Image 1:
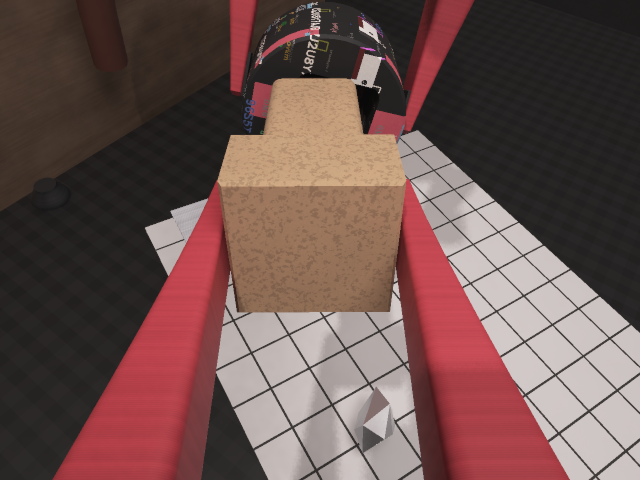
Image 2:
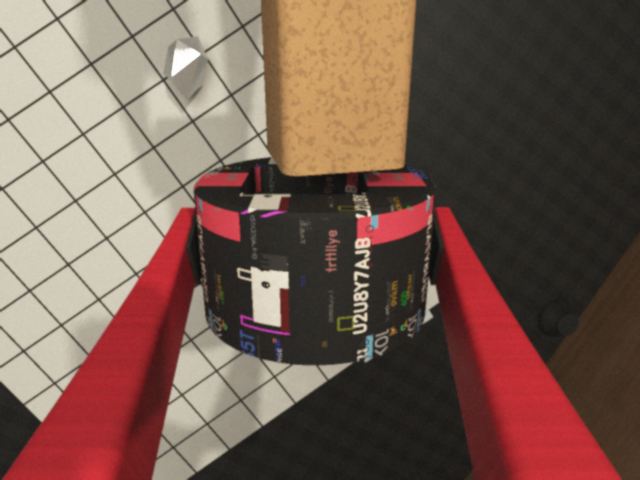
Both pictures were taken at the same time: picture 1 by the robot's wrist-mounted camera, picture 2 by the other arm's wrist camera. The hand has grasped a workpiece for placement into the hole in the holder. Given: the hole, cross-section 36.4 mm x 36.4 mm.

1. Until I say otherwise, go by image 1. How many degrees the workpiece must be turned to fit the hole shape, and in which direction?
14° clockwise
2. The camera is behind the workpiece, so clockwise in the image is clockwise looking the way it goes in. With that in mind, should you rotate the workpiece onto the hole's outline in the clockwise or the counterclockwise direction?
Rotate it in the clockwise direction.
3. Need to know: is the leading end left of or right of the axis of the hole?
left
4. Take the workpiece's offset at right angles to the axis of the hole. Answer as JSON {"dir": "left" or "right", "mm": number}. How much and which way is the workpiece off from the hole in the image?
{"dir": "left", "mm": 7.2}
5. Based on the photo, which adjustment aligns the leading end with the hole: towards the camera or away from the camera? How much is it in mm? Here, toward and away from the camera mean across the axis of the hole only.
away, 4.0 mm
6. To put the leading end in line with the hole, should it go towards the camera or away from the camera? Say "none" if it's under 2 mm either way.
away
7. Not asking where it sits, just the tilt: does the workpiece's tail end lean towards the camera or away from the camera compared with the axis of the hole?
towards
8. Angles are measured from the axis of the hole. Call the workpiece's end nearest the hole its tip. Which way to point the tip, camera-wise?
Toward the camera.
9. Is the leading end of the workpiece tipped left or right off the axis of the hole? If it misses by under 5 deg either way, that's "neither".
neither
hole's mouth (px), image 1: (330, 118)
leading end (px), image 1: (314, 118)
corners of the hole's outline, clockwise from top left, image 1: (299, 70), (382, 90), (358, 161), (282, 144)
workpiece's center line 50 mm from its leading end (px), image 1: (313, 180)
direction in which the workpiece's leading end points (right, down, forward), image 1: [0.00, -0.62, 0.78]
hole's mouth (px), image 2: (305, 178)
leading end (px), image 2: (331, 155)
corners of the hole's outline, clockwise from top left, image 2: (253, 165), (360, 165), (370, 194), (236, 194)
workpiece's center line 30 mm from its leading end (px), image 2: (332, 47)
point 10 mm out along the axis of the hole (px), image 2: (304, 145)
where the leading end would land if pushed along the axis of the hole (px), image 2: (331, 180)
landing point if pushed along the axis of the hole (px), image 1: (314, 110)
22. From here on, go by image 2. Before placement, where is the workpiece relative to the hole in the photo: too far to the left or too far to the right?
It's too far to the right.
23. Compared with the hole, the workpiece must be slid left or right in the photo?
Left
